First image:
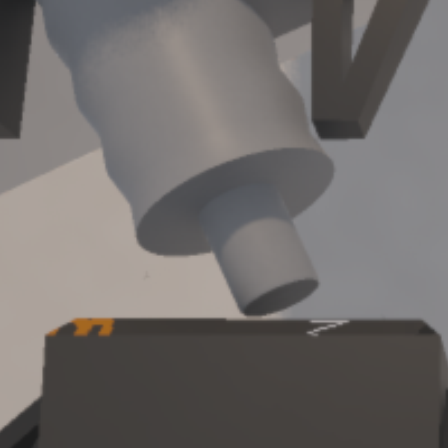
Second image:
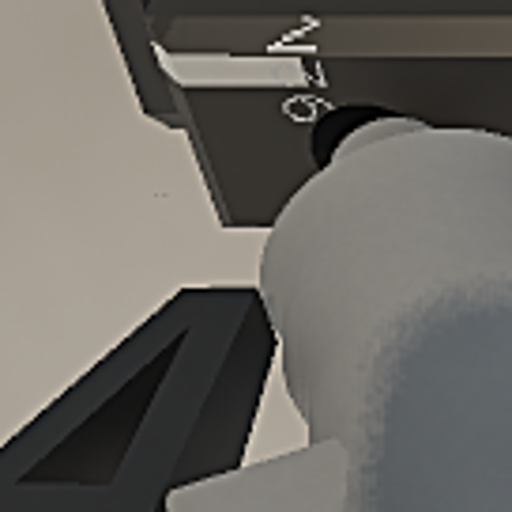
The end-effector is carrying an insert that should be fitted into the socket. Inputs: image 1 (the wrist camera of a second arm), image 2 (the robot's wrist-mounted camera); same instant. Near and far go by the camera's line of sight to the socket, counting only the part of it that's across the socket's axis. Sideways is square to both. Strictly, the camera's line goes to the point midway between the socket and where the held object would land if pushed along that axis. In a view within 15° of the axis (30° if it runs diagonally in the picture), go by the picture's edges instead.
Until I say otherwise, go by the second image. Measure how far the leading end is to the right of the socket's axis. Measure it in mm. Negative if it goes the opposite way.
1.3

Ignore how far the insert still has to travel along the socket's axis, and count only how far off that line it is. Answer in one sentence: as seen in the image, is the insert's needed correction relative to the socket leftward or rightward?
Its needed correction is leftward.

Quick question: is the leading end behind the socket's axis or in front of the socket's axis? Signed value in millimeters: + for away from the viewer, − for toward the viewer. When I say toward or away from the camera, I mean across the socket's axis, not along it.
-2.7

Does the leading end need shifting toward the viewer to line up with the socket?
No

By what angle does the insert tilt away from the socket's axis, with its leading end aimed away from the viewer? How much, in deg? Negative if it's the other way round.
12.0

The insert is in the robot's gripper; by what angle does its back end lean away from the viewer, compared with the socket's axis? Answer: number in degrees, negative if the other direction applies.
-12.0

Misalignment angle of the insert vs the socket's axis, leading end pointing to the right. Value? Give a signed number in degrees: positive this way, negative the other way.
-22.7

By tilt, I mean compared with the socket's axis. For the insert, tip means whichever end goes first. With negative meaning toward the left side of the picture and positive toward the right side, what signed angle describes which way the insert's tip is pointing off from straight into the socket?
-22.7°
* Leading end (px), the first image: (281, 298)
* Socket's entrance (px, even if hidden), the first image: (306, 336)
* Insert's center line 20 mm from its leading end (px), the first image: (203, 127)
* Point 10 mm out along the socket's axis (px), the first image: (309, 241)
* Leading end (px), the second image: (389, 166)
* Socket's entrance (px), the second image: (374, 154)
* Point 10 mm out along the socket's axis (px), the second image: (341, 248)
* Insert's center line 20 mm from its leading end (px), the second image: (462, 353)
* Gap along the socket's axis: 3.5 mm
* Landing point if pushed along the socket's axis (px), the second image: (400, 134)
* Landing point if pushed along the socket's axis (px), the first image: (280, 332)

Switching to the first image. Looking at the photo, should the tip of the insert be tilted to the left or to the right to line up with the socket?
To the left.

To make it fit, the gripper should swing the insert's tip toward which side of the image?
Left
